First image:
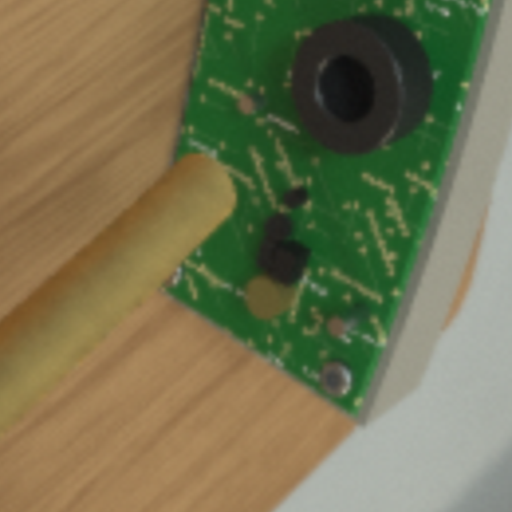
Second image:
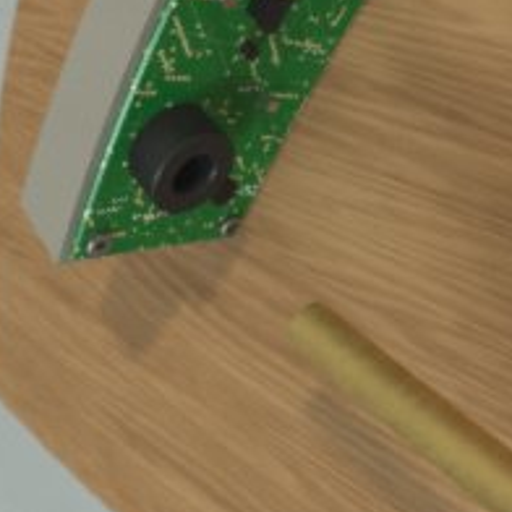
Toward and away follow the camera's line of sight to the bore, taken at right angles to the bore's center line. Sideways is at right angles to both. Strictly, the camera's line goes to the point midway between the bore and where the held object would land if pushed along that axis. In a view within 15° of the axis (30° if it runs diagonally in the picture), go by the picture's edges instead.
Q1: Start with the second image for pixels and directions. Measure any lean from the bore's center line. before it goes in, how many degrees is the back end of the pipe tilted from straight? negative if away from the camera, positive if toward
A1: +16°
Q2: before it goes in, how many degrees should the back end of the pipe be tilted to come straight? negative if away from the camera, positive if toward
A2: -16°
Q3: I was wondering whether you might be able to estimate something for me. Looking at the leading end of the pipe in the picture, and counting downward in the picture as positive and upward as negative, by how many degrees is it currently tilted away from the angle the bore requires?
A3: +6°
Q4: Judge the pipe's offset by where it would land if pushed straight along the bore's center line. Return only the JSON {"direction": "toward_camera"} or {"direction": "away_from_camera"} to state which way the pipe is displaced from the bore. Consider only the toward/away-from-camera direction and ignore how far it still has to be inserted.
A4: {"direction": "toward_camera"}
